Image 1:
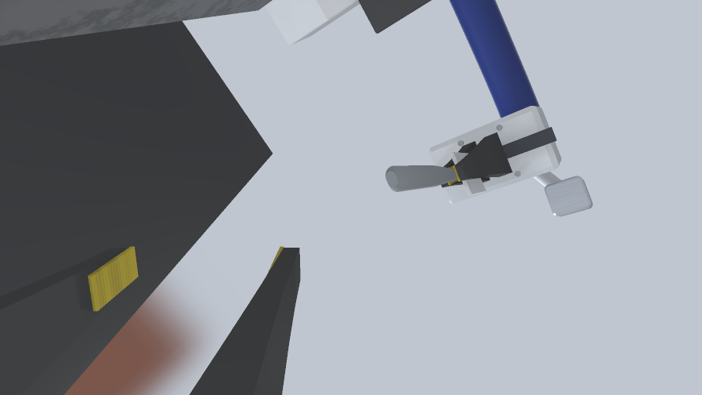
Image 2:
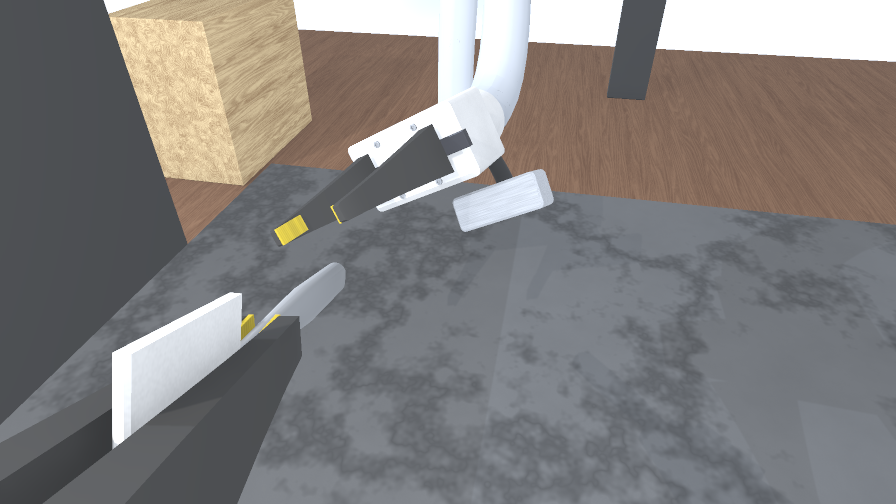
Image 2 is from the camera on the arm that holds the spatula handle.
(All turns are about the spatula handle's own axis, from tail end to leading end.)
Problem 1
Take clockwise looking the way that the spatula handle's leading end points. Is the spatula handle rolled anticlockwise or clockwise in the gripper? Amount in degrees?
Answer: clockwise, 5 degrees
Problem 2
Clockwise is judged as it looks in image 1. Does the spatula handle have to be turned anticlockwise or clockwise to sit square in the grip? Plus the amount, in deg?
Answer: clockwise, 5 degrees
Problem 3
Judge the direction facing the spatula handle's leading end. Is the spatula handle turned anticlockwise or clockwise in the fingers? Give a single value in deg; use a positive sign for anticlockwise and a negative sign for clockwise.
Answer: +5
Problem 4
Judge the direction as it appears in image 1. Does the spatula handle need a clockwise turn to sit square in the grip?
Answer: yes
